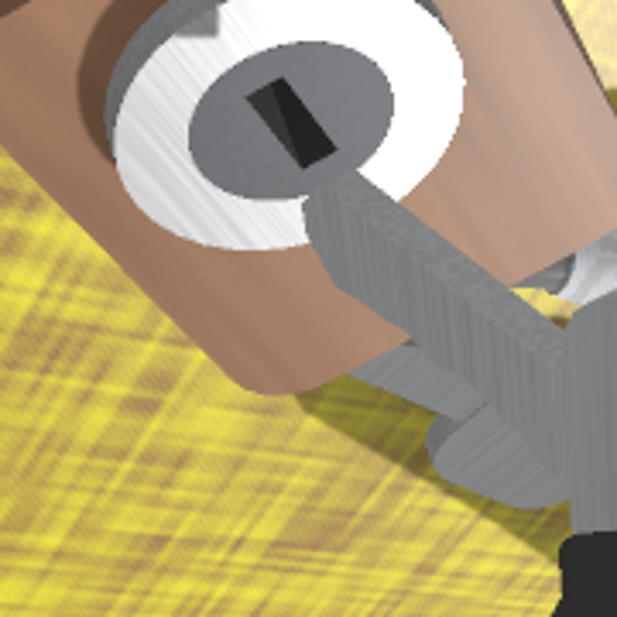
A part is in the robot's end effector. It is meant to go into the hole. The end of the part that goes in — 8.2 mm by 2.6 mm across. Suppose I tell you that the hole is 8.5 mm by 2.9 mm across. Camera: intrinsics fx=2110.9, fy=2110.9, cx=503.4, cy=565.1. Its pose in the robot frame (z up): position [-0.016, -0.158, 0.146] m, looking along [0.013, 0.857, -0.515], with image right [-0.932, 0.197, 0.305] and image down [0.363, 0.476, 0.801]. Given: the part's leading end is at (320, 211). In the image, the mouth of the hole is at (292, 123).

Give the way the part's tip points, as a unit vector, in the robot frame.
[0.36, 0.15, -0.92]
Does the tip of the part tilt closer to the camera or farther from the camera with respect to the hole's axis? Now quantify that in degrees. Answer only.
farther, 10 degrees
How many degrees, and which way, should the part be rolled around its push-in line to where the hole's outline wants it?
25° counterclockwise.
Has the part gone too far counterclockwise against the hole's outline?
No
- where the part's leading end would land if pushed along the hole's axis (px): (284, 111)
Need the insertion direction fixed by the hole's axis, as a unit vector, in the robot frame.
[0.00, 0.00, -1.00]
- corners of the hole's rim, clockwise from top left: (244, 96), (282, 75), (338, 149), (302, 169)
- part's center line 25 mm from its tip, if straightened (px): (432, 519)
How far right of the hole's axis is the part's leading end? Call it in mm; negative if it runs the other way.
0
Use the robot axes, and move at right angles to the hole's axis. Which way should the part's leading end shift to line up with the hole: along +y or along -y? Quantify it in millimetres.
+y, 1 mm
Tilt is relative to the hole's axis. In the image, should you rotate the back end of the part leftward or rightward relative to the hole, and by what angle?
Leftward, 21°
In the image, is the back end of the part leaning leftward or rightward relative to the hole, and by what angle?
Rightward, 21°
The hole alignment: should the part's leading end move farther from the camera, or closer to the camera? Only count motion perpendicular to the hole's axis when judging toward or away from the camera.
farther
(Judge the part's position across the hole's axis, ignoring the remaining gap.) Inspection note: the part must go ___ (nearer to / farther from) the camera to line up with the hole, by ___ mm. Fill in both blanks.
Farther from, 1 mm
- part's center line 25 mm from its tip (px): (554, 401)
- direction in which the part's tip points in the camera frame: [-0.58, -0.53, 0.61]
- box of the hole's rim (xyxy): [244, 75, 338, 169]
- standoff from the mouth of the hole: 9 mm
